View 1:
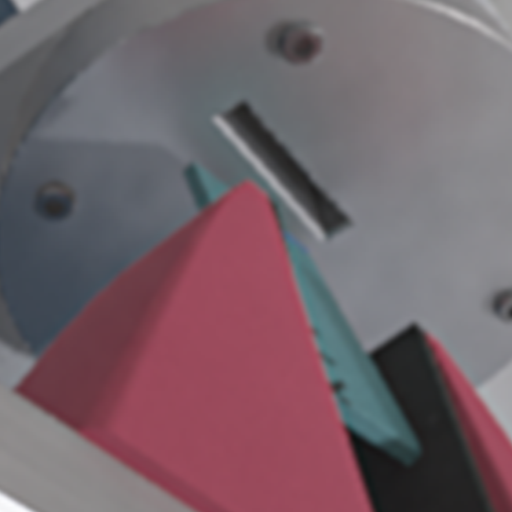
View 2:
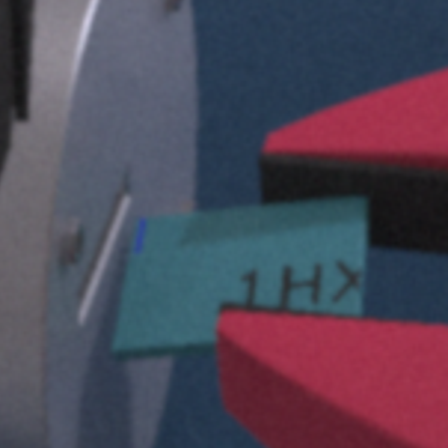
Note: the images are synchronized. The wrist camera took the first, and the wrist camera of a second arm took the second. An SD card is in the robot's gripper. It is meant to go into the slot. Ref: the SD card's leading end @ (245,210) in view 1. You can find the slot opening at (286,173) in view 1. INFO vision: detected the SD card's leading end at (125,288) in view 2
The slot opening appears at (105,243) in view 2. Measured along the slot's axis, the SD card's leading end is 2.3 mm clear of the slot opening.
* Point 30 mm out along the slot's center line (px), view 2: (331,266)
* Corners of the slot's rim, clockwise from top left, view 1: (219,118), (244,102), (349,223), (325,238)
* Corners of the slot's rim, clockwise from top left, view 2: (127,171), (129,195), (81,320), (79,294)
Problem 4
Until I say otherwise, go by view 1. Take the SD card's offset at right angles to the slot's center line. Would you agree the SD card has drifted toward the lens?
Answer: No
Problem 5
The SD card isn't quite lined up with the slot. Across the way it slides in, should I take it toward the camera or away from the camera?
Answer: toward
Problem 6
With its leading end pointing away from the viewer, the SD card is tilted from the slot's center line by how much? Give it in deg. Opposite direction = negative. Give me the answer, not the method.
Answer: 0
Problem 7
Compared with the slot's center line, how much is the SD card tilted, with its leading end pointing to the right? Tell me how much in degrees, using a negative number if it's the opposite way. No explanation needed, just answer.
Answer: -11
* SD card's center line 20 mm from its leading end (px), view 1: (303,323)
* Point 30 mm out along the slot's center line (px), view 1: (338,365)
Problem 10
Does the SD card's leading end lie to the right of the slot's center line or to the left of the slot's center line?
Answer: Left
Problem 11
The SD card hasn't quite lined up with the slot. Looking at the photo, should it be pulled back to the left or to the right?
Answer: It should be pulled back to the right.
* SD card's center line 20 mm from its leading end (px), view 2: (272,274)
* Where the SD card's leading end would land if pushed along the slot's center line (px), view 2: (108,286)
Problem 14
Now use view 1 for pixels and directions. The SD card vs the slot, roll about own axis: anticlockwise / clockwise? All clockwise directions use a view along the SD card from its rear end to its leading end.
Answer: Anticlockwise
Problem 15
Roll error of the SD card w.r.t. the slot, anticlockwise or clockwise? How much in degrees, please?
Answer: 7° anticlockwise
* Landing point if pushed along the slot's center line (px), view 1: (243,198)
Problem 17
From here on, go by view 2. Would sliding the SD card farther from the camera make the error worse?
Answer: Yes
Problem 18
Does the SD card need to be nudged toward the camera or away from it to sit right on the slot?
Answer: Toward it
